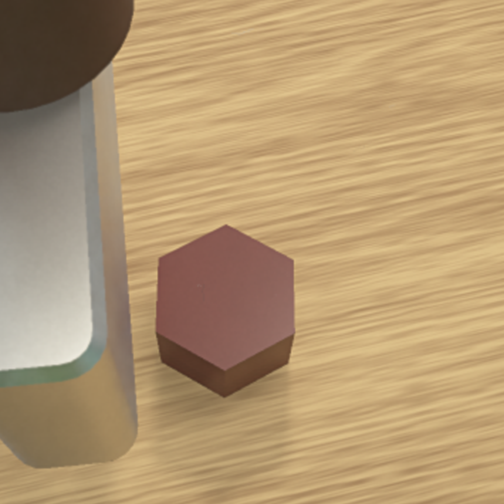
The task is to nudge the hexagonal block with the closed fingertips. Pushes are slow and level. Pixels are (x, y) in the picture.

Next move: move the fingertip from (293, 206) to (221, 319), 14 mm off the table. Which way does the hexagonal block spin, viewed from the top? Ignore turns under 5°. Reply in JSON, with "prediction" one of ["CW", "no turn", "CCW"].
{"prediction": "no turn"}
